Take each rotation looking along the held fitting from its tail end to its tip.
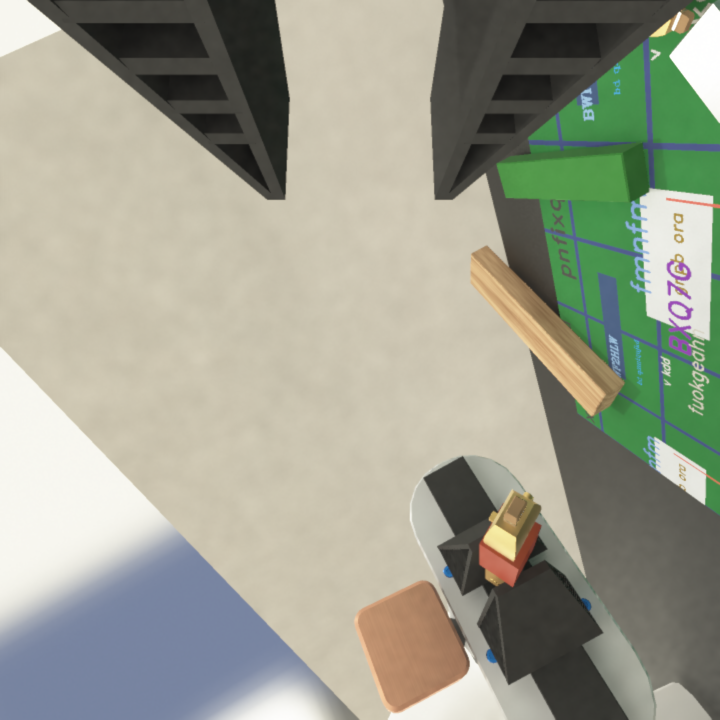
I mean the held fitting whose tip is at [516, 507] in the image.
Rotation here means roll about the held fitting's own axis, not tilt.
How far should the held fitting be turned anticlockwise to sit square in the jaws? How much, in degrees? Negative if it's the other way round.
29.5
